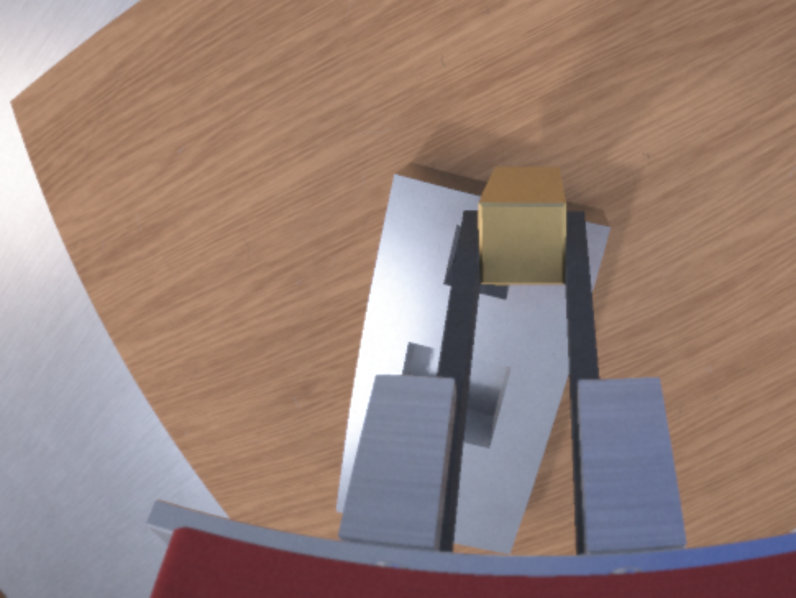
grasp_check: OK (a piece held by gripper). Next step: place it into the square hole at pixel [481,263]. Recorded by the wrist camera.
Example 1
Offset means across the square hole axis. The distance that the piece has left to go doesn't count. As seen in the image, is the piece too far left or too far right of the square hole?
Too far right

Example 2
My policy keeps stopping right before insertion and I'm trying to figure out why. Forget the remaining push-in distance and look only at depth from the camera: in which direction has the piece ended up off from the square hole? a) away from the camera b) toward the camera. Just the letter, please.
b

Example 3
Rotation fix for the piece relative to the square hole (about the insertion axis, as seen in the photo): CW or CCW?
CW

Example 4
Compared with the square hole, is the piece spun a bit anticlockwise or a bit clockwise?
anticlockwise

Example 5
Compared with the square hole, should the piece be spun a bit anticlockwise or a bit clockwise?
clockwise
